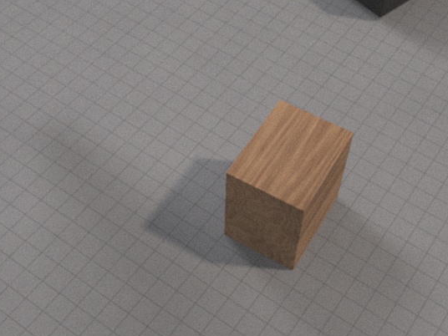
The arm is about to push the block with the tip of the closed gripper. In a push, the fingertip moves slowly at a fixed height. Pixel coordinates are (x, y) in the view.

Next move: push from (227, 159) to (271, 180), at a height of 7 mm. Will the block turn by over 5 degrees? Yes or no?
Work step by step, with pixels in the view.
In the view, it goes mostly right.
The center of mass is at (286, 185). Projected to the push's height, it's at (283, 206).
The push's line passes above the center of mass.
Pushing right, above the center of mass, turns it clockwise.
Answer: Yes
